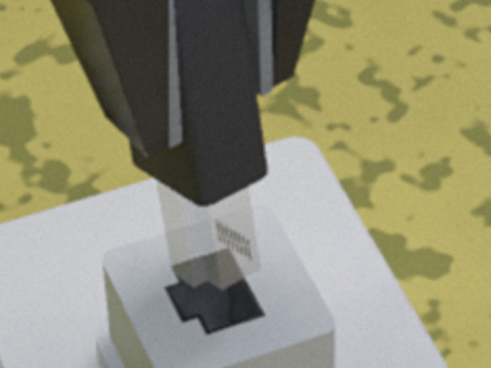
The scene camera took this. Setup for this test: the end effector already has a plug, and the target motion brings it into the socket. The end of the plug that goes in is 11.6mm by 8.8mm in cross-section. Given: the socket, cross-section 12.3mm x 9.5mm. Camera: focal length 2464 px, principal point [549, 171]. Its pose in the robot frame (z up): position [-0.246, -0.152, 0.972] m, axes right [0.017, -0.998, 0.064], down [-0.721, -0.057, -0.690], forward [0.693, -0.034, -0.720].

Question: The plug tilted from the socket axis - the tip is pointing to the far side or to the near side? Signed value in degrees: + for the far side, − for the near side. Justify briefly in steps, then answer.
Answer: Tip at [216, 263]
30 mm back along its center line: [184, 72]
If it were straight, that would be at [208, 106]
The difference has a component of 41.0 px to the far side
At about 5.48 px/mm, that's 41.0 / 5.48 = 7.5 mm
Its rear end leans asin(7.5 / 30) = 14° that way, so its tip points to the near side
So: -14
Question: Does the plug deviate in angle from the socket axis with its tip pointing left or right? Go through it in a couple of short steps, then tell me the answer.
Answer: Tip at [216, 263]
30 mm back along its center line: [184, 72]
If it were straight, that would be at [208, 106]
The difference has a component of 22.7 px left
At about 7.91 px/mm, that's 22.7 / 7.91 = 2.9 mm
Its rear end leans asin(2.9 / 30) = 6° that way, so its tip points right
So: right
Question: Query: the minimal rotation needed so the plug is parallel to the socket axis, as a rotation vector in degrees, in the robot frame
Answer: [8, -13, 0]
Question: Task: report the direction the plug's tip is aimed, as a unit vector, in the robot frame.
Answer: [-0.23, -0.13, -0.96]
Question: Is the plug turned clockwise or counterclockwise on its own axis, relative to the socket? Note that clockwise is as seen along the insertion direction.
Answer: counterclockwise
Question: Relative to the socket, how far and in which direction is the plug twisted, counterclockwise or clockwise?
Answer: It's twisted 16° counterclockwise.
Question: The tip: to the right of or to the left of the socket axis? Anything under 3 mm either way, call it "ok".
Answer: ok
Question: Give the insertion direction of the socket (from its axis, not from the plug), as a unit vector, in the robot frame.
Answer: [0.00, 0.00, -1.00]
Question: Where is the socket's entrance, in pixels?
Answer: [217, 290]
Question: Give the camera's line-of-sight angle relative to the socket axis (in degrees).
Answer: 41
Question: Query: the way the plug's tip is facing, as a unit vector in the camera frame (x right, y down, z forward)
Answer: [0.07, 0.84, 0.54]
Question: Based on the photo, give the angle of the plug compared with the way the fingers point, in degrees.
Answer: 15
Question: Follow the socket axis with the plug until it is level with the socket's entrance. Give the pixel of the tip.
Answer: [217, 290]
